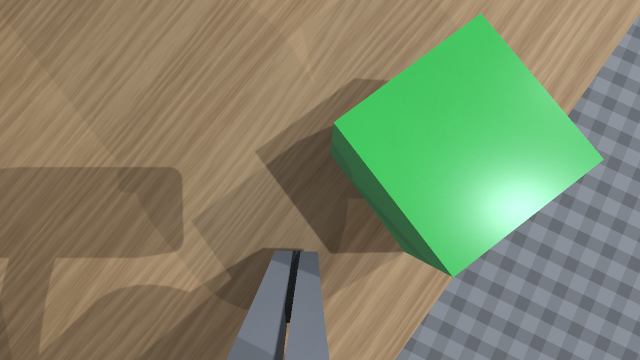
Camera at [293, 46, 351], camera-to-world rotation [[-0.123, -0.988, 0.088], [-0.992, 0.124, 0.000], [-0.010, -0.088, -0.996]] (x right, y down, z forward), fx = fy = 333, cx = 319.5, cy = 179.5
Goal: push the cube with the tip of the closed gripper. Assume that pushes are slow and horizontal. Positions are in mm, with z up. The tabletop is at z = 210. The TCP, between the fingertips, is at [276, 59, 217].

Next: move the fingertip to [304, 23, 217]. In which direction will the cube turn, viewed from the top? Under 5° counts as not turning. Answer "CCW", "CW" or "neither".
CW

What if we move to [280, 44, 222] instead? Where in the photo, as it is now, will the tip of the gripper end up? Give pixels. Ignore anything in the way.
[335, 243]
